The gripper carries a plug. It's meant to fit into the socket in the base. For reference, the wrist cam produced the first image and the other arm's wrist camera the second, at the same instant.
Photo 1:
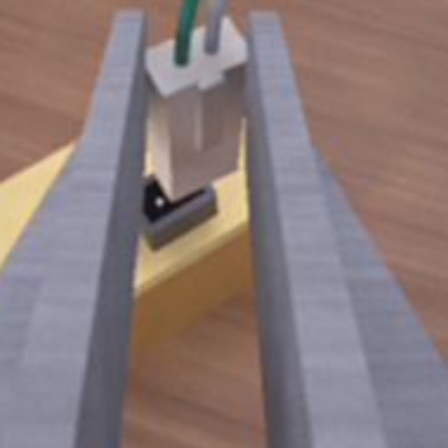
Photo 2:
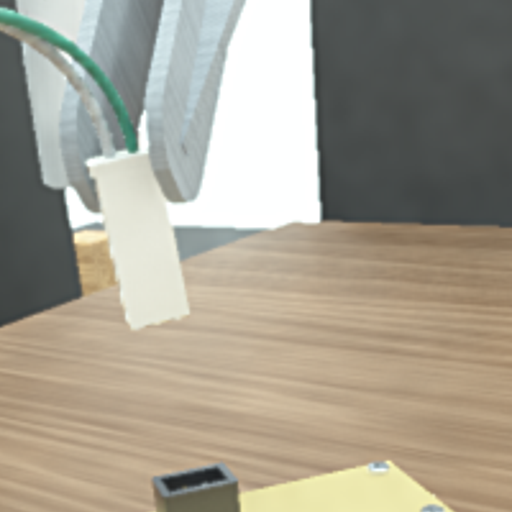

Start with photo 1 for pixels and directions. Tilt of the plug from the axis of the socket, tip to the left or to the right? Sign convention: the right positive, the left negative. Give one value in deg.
-4.1
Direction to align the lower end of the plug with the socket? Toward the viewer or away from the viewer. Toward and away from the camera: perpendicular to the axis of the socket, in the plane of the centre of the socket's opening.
Away
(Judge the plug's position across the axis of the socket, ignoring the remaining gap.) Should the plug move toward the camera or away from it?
away
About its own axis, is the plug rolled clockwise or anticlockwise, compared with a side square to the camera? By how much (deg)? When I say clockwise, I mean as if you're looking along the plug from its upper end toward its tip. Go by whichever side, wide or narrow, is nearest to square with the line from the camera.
Anticlockwise, 28.3°
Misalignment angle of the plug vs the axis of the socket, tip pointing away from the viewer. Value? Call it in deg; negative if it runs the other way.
-3.9
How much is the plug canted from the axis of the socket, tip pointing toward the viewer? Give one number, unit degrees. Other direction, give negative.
3.9
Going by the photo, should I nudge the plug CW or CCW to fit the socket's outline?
Nudge it 4.4° CCW.
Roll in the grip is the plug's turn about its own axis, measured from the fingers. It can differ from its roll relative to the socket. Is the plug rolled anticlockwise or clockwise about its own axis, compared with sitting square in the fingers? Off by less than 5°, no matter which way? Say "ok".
Anticlockwise
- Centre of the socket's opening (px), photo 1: (168, 192)
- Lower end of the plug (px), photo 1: (194, 170)
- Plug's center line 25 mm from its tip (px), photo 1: (195, 77)
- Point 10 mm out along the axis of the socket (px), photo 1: (164, 170)
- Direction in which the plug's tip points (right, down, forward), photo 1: [-0.04, 0.65, 0.76]
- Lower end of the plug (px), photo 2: (157, 318)
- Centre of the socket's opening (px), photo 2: (194, 479)
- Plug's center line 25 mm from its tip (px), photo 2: (128, 183)
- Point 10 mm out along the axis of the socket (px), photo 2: (188, 431)
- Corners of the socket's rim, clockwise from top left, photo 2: (160, 478), (217, 466), (228, 479), (169, 492)
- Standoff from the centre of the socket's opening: 29.5 mm
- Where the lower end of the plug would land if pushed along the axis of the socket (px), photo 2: (176, 460)
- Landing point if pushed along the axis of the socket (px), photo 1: (204, 237)
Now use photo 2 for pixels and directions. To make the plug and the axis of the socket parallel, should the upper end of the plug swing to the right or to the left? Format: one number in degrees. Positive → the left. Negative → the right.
-4.8
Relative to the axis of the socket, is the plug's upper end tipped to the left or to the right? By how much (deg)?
Left, 4.8°
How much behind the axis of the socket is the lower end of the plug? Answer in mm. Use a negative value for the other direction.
10.4
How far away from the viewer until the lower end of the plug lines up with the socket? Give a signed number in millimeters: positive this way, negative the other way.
-10.4
